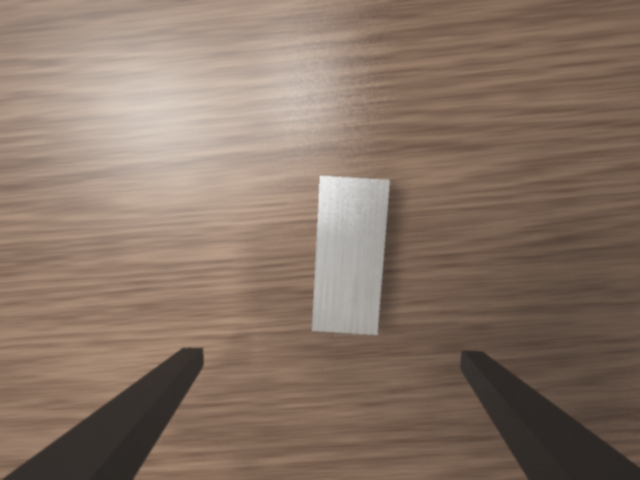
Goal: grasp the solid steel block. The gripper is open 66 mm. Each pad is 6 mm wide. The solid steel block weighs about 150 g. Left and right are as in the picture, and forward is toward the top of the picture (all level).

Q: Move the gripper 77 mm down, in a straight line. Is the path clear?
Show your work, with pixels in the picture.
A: Path of the gripper's tip: (330, 357) to (331, 279)
Height above the table: 54 mm to -23 mm
After 55 mm, a finger hits the table at (415, 289).
Answer: No

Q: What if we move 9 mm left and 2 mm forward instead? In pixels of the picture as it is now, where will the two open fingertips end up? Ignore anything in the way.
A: (170, 347) and (426, 351)

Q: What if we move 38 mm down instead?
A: (238, 307) and (425, 309)
